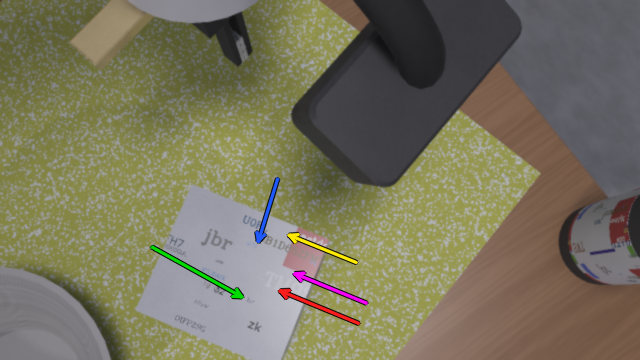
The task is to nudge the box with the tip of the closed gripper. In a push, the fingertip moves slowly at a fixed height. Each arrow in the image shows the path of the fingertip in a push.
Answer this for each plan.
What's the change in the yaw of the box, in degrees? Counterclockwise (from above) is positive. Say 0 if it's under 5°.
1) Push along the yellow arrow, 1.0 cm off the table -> 29
